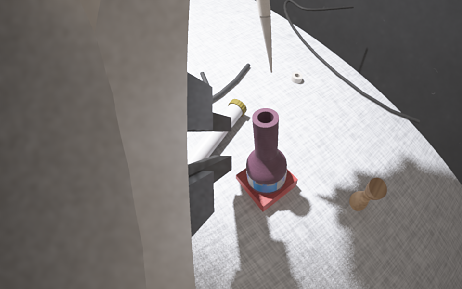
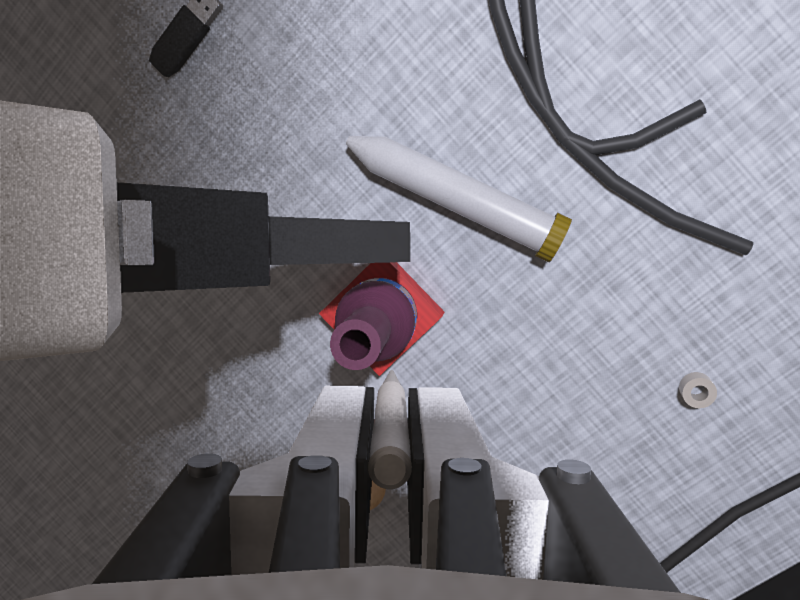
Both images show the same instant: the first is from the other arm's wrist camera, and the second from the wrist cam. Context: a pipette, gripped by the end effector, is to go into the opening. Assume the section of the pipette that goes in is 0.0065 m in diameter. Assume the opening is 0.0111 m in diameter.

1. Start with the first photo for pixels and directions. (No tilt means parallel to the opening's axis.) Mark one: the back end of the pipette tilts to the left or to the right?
left
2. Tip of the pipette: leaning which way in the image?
Right
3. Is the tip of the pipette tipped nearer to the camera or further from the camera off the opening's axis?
nearer
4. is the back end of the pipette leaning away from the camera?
yes
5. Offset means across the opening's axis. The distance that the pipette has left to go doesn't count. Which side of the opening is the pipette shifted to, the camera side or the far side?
The far side, 15.0 mm.
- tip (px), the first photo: (271, 72)
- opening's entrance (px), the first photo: (265, 117)
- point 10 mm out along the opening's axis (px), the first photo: (265, 106)
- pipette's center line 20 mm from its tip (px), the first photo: (268, 43)
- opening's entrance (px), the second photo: (355, 344)
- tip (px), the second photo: (391, 371)
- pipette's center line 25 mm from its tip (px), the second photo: (391, 385)
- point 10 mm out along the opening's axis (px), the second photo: (350, 350)
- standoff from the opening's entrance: 25.2 mm
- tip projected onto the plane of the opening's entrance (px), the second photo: (398, 356)
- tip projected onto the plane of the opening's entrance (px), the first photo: (272, 101)
